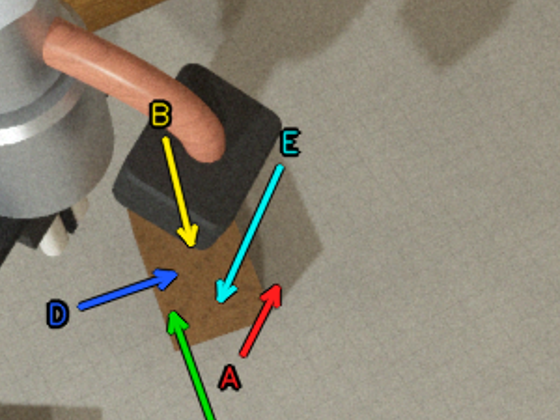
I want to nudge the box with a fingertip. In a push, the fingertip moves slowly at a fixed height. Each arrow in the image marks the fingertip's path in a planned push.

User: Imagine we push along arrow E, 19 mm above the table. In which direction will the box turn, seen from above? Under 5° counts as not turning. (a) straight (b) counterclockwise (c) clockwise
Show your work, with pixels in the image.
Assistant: The push goes from [280, 167] to [220, 299].
In the image, it goes mostly down.
The center of mass is at [196, 266]. Projected to the push's height, it's at [196, 261].
The push's line passes right of the center of mass.
Pushing down, right of the center of mass, turns it clockwise.
Answer: c
